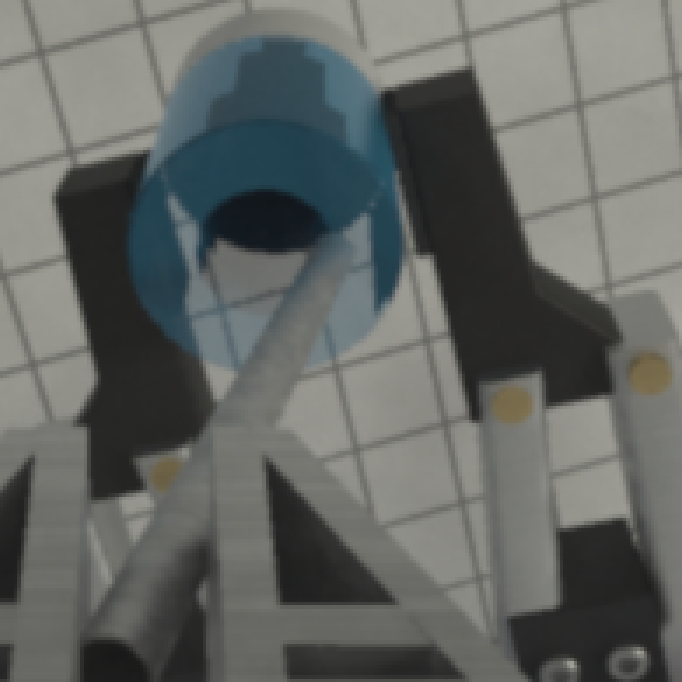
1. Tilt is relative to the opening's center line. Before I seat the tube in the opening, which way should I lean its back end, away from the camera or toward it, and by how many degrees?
Away from the camera, by 9 degrees.
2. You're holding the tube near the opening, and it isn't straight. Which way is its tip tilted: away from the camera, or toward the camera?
away
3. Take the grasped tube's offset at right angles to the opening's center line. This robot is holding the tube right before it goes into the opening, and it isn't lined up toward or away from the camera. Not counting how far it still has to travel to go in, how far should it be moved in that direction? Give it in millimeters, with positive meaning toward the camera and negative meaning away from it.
-0.9 mm
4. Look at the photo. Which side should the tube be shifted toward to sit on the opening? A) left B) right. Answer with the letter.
A
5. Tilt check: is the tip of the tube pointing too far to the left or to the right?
right
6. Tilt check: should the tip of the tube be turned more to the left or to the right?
left
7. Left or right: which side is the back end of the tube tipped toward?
Left
